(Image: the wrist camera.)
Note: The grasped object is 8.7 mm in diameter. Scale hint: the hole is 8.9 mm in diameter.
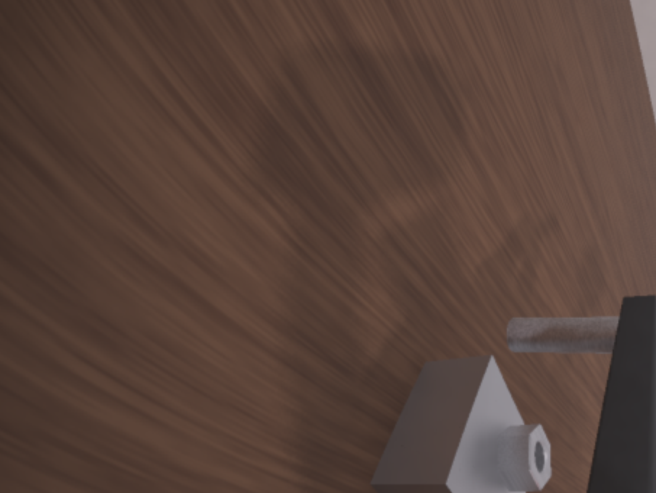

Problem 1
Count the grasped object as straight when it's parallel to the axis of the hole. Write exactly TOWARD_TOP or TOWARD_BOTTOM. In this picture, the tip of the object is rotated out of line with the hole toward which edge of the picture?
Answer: TOWARD_TOP
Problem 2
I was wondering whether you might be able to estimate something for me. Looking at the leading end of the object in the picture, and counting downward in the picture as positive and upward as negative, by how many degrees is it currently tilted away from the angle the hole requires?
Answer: -7°
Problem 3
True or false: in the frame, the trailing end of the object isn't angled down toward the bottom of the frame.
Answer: False
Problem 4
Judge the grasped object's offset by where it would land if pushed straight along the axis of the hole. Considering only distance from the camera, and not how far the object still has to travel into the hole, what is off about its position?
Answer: It is too close to the camera
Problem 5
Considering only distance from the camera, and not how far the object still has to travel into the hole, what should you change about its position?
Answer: Move it farther from the camera
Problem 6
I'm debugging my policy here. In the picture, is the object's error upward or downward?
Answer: Upward
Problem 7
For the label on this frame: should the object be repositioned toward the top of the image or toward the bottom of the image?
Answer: Bottom
